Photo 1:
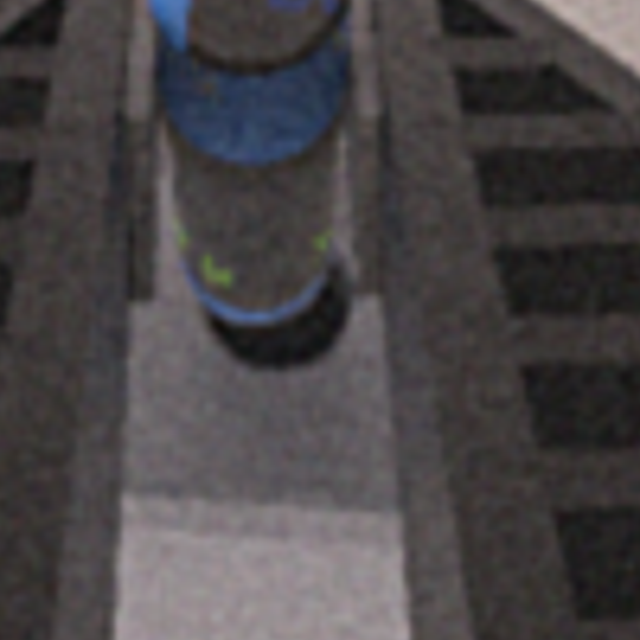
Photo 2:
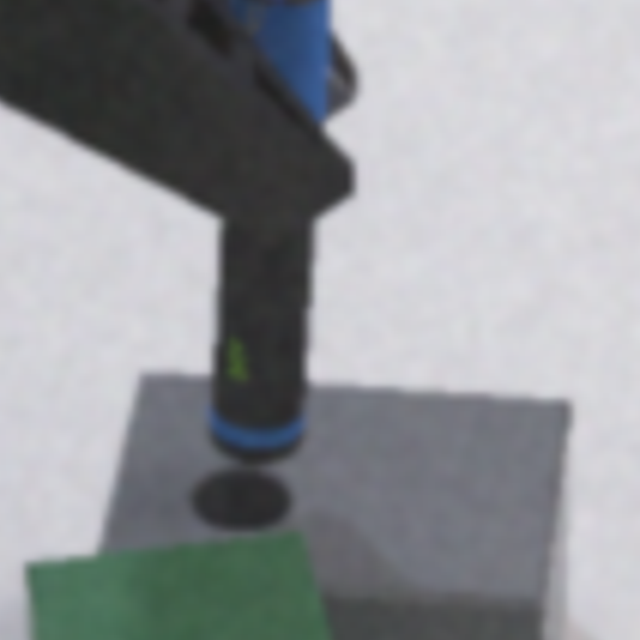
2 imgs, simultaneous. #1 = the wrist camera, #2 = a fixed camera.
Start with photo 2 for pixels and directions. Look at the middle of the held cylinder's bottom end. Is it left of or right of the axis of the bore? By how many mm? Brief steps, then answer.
Lower end at (255, 439), bore at (242, 498)
Gap along the axis ≈ 7.2 mm
Pushed straight in, it lands at (257, 488)
Its miss has a component of 14.9 px right
Scale that way ≈ 8.93 px/mm
Offset = 14.9 / 8.93 = 1.7 mm
Answer: right, 1.7 mm

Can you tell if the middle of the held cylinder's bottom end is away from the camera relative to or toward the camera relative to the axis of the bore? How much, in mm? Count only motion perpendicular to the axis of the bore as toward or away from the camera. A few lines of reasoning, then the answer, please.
Lower end at (255, 439), bore at (242, 498)
Gap along the axis ≈ 7.2 mm
Pushed straight in, it lands at (257, 488)
Its miss has a component of 9.2 px away from the camera
Scale that way ≈ 5.6 px/mm
Offset = 9.2 / 5.6 = 1.6 mm
Answer: away, 1.6 mm

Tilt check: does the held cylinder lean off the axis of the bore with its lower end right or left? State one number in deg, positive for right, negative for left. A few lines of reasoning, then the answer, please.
Lower end at (255, 439)
50 mm back along its center line: (277, 70)
If it were straight, that would be at (247, 68)
The difference has a component of 29.5 px right
At about 9.52 px/mm, that's 29.5 / 9.52 = 3.1 mm
Its top leans asin(3.1 / 50) = 4° that way, so its lower end points left
Answer: -4
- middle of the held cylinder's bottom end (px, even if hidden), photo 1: (255, 254)
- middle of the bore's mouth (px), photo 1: (279, 292)
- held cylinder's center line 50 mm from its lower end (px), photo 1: (251, 44)
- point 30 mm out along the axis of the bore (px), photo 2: (237, 284)
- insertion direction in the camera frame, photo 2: [-0.05, 0.78, 0.63]
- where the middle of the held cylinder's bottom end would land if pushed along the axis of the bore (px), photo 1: (256, 270)

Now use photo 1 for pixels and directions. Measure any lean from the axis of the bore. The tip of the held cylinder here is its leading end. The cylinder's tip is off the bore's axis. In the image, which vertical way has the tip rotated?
Down

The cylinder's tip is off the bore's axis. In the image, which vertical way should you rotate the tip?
Up
